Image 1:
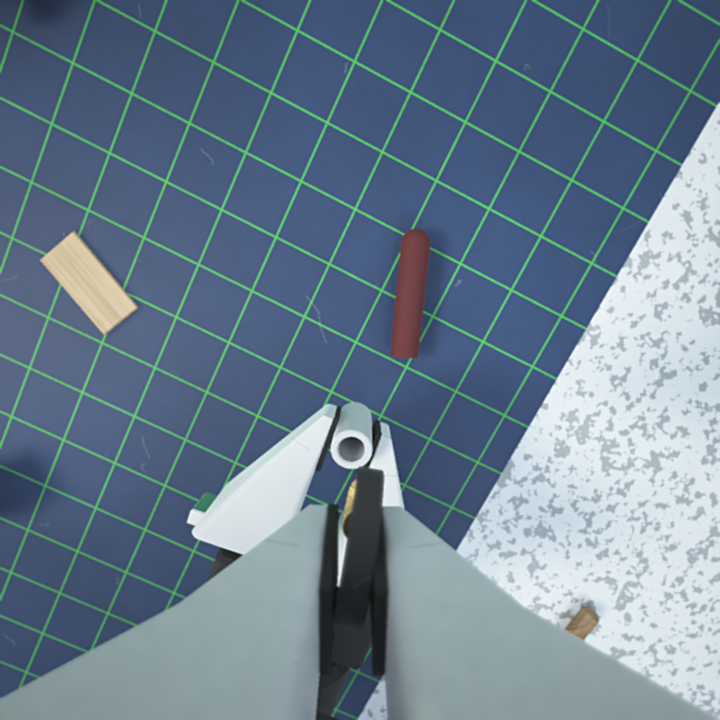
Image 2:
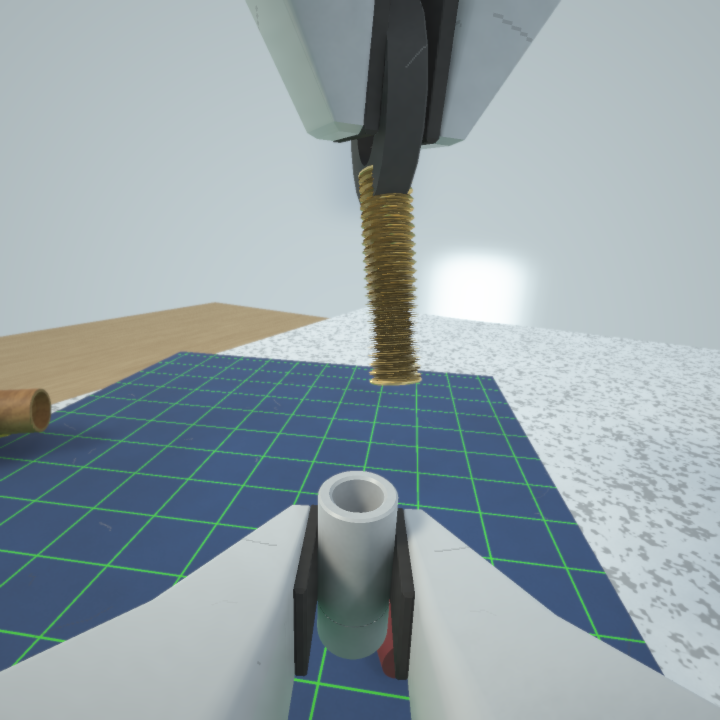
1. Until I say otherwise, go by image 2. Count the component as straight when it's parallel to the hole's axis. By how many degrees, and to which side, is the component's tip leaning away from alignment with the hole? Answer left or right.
6 degrees, right

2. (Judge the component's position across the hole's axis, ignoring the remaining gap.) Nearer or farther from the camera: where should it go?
farther

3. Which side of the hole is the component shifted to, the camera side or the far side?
The camera side, 1 mm.

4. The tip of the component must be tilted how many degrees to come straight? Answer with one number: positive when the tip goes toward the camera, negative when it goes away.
-15°

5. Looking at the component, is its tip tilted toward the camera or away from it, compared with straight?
toward

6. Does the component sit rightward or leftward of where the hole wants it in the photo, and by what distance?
Rightward, 5 mm

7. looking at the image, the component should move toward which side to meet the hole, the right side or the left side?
the left side

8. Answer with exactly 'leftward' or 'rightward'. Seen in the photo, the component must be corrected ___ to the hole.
leftward
